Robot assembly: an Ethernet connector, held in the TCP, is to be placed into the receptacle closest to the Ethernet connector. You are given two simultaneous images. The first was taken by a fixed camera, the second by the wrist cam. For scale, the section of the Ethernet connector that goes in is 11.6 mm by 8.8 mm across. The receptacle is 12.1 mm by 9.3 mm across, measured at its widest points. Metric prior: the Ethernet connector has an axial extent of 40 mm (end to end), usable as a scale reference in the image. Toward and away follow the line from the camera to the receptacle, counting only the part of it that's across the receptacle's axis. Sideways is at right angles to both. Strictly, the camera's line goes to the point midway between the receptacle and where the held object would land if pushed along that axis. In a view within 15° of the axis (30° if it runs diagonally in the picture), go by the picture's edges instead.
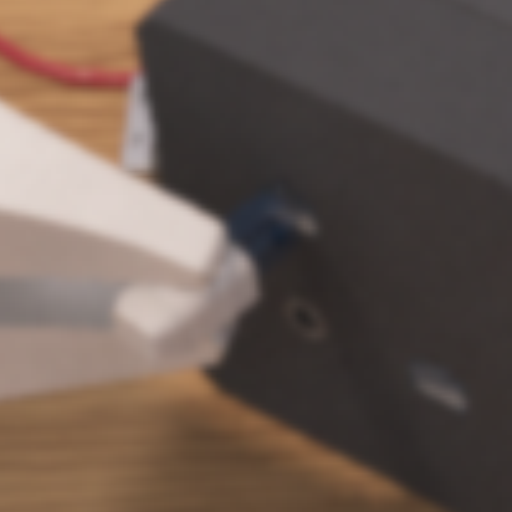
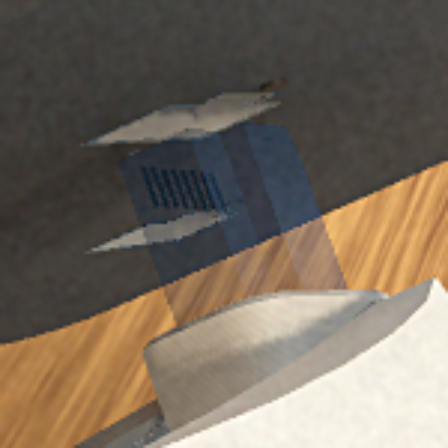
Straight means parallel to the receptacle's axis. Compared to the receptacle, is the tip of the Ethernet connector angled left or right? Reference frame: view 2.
Right.
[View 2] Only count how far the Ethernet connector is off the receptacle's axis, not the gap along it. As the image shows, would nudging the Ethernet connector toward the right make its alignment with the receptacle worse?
Yes
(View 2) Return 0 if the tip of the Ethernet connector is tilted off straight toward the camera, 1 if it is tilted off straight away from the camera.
1
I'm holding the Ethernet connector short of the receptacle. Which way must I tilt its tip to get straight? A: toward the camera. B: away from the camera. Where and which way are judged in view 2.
A
